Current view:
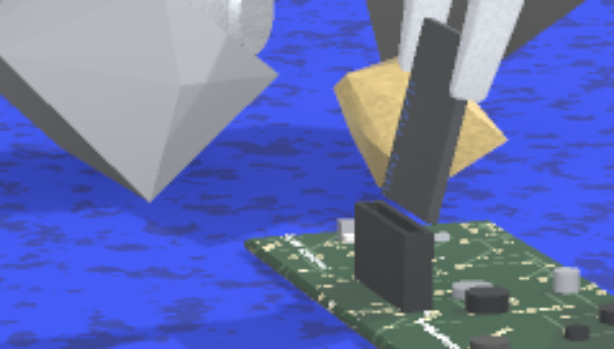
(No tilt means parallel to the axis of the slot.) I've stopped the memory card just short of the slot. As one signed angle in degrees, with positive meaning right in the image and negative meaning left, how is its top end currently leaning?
13°

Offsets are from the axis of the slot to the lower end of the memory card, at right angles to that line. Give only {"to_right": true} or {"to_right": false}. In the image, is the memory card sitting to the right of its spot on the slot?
{"to_right": true}

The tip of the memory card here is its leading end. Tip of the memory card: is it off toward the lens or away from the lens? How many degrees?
Toward the lens, 5°

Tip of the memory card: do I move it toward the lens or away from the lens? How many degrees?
Away from the lens, 5°
